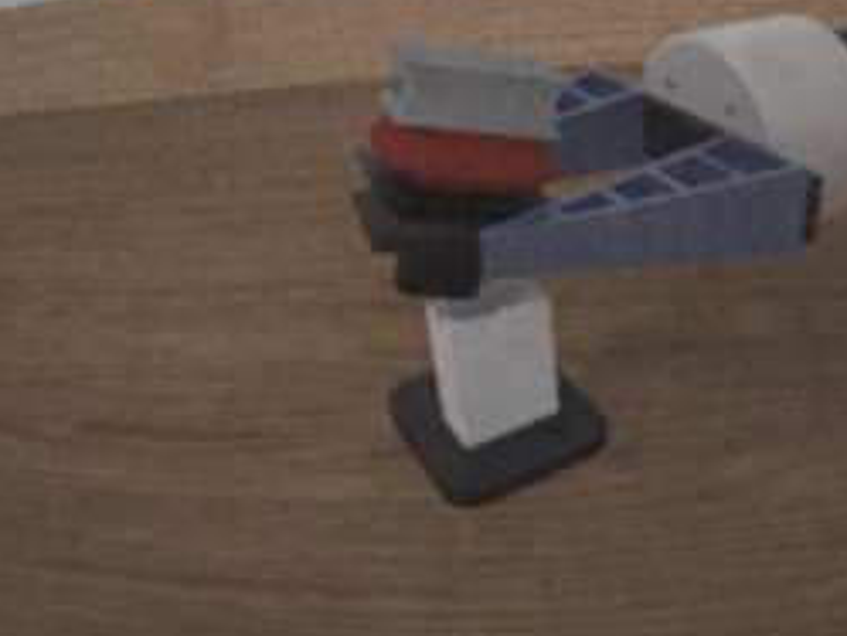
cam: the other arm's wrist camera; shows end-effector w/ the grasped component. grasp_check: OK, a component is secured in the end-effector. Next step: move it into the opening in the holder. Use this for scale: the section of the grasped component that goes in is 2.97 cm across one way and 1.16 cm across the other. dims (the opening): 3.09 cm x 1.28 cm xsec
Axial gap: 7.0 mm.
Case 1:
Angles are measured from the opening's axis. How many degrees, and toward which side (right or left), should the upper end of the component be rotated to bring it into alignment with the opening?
16° to the left
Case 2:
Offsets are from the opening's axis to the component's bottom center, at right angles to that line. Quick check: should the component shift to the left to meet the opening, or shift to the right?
It should shift to the right.
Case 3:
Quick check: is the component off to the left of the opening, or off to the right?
It's off to the left.
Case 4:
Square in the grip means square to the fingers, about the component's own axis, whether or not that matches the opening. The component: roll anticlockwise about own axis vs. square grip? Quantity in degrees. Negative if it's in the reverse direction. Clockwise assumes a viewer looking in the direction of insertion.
-10
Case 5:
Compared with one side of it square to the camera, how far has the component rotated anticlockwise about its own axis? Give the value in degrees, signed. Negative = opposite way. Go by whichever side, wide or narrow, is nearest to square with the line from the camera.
18
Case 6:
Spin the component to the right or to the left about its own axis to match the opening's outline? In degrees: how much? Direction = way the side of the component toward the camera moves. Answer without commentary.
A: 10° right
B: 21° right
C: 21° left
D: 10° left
A
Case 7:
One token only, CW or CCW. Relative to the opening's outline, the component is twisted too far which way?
CW
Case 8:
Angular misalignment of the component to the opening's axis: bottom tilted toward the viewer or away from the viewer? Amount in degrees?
7° toward
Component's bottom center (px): [436, 290]
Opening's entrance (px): [487, 299]
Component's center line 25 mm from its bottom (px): [448, 221]
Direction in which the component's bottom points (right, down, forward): [-0.20, 0.94, 0.28]
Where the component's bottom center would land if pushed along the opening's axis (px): [438, 308]
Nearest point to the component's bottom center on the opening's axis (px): [485, 281]
